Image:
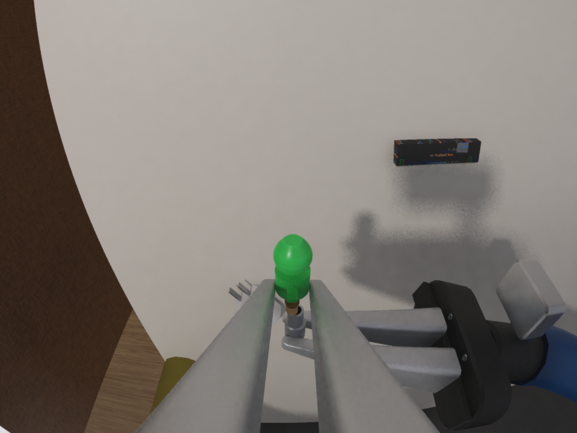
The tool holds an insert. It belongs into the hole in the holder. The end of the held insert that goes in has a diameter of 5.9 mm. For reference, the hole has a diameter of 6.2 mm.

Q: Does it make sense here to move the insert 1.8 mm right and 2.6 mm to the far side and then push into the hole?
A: Yes. It's already straight, so go ahead.
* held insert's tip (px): (291, 310)
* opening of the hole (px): (295, 309)
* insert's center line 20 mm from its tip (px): (292, 285)
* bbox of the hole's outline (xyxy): [289, 305, 301, 314]
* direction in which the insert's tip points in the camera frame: [0.00, 0.80, 0.60]
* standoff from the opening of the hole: 2.8 mm
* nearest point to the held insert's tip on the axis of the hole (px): (295, 306)
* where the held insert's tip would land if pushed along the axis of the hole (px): (291, 313)
